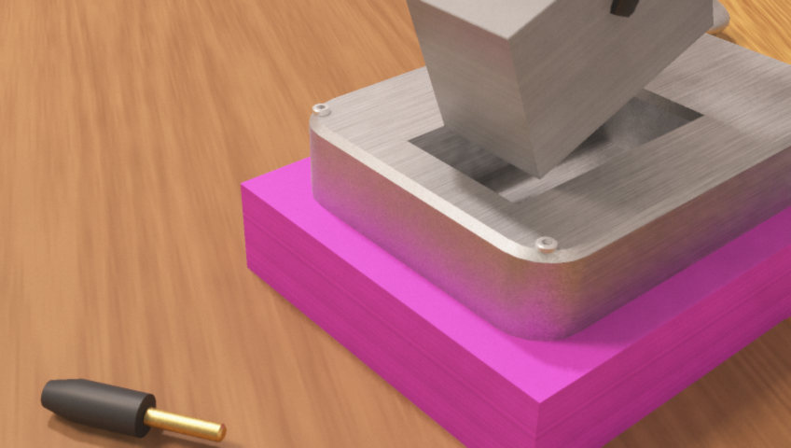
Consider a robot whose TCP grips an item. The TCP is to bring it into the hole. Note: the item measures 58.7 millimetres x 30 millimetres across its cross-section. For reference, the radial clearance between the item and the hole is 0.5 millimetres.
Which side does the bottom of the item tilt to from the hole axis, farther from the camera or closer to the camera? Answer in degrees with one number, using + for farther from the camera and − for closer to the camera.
16

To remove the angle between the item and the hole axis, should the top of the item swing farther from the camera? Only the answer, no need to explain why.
Yes

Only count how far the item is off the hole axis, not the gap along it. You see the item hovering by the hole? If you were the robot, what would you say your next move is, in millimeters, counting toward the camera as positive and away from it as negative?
+3.9 mm

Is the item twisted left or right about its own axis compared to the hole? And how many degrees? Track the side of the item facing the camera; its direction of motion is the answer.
0°
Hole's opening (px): (559, 127)
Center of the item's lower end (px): (579, 77)
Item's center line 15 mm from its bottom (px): (570, 25)
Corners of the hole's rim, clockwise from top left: (419, 141), (593, 70), (692, 114), (517, 197)
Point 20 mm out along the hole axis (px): (568, 48)
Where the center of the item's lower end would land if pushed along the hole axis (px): (574, 121)
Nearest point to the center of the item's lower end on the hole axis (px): (564, 83)
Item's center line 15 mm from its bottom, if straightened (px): (586, 15)
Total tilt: 21°
